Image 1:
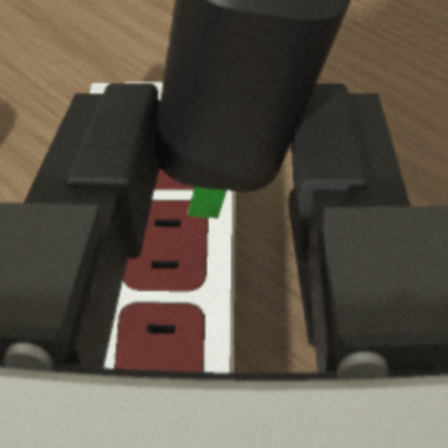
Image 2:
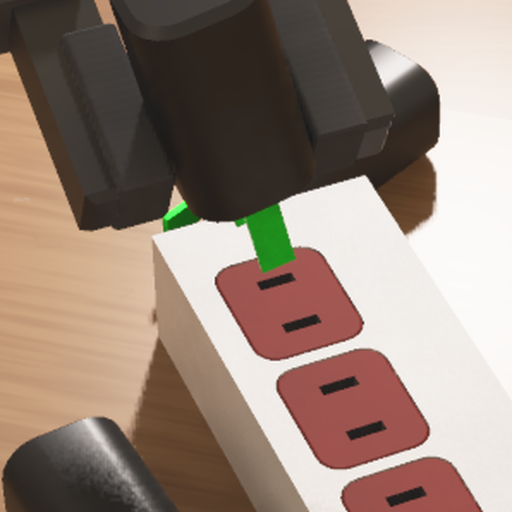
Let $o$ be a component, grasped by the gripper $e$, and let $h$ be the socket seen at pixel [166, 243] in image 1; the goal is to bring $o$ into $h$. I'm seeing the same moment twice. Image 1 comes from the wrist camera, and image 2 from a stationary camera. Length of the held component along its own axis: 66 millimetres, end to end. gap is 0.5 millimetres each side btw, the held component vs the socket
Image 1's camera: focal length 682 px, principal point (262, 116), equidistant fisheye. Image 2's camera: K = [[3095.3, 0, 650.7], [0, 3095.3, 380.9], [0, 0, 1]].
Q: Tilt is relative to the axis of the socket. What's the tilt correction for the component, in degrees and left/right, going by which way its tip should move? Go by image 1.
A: 11° right
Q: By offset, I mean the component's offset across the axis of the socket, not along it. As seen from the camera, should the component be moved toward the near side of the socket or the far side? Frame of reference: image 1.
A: far
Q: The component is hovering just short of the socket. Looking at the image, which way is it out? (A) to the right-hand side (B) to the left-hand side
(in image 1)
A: A
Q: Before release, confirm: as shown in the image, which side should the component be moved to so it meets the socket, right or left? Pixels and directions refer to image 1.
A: Left
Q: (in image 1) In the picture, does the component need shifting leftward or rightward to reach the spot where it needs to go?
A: It needs shifting leftward.
